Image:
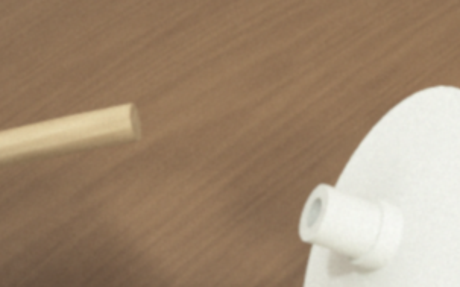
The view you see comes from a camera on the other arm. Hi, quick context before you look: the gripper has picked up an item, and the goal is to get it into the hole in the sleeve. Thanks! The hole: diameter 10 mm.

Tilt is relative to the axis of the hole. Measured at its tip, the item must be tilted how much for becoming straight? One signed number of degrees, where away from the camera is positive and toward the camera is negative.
+20°

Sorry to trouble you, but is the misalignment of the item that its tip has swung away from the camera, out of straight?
No

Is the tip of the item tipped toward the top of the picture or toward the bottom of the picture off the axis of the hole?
Up

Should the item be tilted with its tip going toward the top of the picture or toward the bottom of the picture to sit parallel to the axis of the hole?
Down

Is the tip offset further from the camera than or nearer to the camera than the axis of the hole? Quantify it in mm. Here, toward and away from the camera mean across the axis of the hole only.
Nearer, 28.7 mm

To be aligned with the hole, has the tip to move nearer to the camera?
No

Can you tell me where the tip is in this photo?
(135, 122)

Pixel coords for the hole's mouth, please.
(313, 212)

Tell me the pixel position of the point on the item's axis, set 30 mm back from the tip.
(25, 144)

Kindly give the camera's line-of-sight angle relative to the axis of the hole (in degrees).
68 deg

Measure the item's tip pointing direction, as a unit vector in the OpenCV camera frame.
[0.99, -0.15, 0.07]

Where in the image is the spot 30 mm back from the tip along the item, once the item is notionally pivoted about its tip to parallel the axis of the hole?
(22, 79)

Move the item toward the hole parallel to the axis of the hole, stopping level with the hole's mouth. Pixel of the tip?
(357, 206)
